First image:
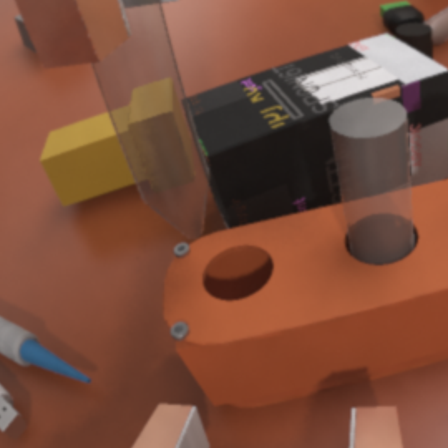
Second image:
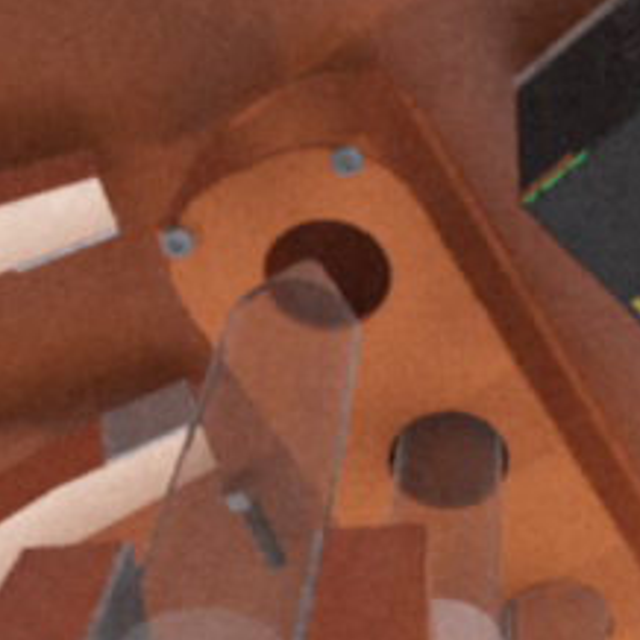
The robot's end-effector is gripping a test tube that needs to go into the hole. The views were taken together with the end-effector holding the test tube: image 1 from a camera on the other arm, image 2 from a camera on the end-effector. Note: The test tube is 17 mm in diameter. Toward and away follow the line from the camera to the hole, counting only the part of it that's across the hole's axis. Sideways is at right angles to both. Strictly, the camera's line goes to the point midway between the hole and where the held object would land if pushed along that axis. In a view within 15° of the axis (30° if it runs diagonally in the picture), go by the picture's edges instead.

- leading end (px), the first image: (194, 233)
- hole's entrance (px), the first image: (237, 271)
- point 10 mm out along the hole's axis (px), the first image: (226, 244)
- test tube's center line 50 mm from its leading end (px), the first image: (129, 45)
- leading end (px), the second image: (308, 273)
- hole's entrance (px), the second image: (327, 276)
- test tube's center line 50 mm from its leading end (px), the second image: (240, 541)
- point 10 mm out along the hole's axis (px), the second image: (317, 313)
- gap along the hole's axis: 12.9 mm
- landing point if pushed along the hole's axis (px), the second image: (321, 228)
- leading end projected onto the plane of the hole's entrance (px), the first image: (210, 268)
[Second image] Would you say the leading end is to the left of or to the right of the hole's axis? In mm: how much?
left, 2.7 mm
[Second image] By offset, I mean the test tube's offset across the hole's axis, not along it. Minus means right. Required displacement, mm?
-2.7 mm
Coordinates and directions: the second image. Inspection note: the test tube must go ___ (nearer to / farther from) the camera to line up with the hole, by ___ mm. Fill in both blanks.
Farther from, 7.7 mm
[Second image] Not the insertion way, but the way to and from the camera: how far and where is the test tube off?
7.7 mm too close to the camera
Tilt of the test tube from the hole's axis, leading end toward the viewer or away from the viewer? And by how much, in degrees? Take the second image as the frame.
0°
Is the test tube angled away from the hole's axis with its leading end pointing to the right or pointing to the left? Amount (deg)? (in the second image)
left, 1°
